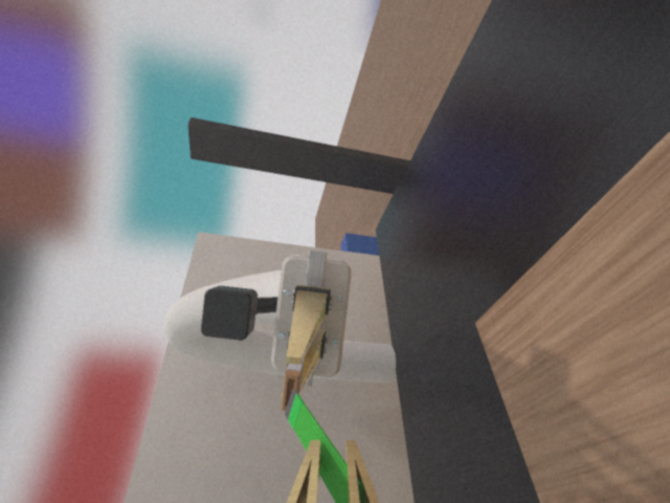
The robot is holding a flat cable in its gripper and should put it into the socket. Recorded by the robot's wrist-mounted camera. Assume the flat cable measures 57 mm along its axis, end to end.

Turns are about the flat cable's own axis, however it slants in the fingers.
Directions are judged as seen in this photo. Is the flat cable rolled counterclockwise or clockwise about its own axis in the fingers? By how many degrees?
19° clockwise
